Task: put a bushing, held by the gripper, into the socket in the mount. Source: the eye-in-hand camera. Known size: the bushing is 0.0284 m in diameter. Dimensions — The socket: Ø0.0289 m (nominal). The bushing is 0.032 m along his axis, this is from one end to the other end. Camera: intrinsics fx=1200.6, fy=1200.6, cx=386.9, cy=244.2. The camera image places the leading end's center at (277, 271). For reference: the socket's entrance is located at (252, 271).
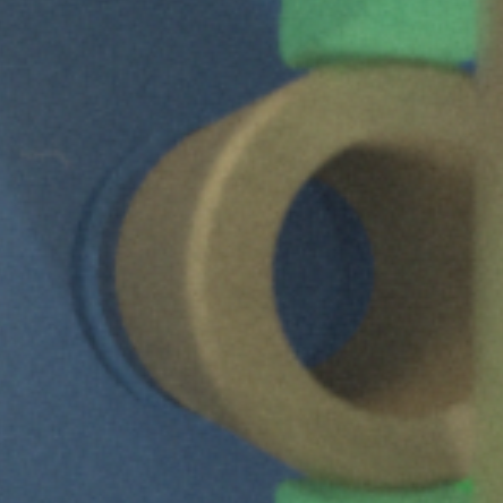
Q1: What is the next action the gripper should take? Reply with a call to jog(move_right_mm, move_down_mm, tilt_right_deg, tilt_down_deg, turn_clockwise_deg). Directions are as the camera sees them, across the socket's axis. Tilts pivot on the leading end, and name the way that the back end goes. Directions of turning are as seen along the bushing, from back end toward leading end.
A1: jog(-0.2, 0.0, 0, 0, 0)
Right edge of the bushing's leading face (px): (424, 271)
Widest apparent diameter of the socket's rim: 303 px
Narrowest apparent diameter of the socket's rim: 294 px
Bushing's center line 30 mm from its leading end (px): (399, 274)
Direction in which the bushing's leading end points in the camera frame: [-0.35, 0.02, 0.94]
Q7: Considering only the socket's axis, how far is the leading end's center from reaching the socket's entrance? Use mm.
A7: Can't tell exactly when looking along the axis: probably 1 to 13 mm. A look from the side would settle it.
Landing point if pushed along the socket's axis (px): (254, 271)
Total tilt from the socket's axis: 0 degrees
